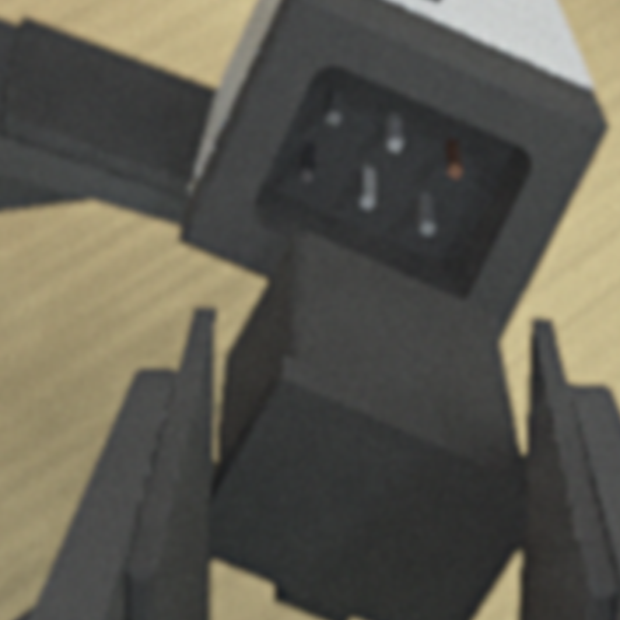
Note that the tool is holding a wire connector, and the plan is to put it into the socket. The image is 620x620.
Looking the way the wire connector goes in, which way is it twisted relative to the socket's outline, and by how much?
Clockwise, 3°
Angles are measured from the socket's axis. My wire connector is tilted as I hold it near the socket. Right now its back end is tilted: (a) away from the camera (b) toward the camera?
a
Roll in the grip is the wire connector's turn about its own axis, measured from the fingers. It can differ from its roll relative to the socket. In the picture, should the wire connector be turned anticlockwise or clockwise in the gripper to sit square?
anticlockwise
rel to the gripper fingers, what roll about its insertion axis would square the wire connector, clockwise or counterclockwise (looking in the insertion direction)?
counterclockwise
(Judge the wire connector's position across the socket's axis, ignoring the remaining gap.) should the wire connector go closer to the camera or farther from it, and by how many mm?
closer to the camera, 8.8 mm
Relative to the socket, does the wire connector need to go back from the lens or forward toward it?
Forward toward the lens, 8.8 mm.
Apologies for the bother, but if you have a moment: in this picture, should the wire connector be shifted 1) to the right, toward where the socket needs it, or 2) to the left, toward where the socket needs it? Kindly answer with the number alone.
1
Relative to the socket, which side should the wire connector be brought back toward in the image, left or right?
Right
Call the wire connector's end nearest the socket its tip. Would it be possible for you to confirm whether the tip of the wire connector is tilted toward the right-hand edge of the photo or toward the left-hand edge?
It is tilted toward the left-hand edge.
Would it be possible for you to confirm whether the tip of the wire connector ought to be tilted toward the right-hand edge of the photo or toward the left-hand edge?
It ought to be tilted toward the right-hand edge.
